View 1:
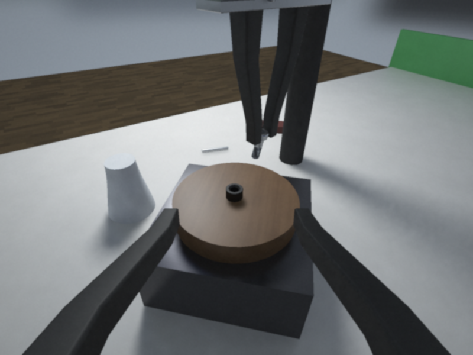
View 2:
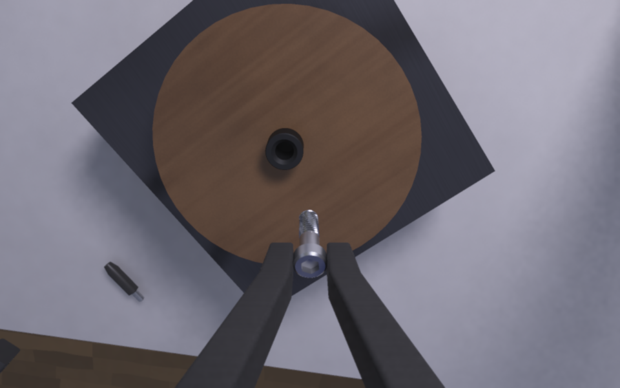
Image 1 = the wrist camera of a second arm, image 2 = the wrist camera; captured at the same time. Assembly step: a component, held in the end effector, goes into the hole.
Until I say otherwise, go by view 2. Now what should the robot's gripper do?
Tilt the component's tail end 2 degrees left and 12 degrees closer to the camera, pivoting on its leading end. Shift the component 13.5 mm left and 14.5 mm closer to the camera. Then slide it straight in.
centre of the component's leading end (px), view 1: (255, 156)
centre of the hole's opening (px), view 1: (234, 188)
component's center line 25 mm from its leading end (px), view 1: (261, 136)
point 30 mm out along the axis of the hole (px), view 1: (234, 165)
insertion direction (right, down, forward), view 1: [-0.02, 0.81, 0.59]
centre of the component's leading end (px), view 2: (308, 217)
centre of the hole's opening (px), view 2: (284, 152)
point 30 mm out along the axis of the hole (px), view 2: (280, 171)
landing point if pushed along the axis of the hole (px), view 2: (308, 182)
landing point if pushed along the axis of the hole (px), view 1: (252, 190)
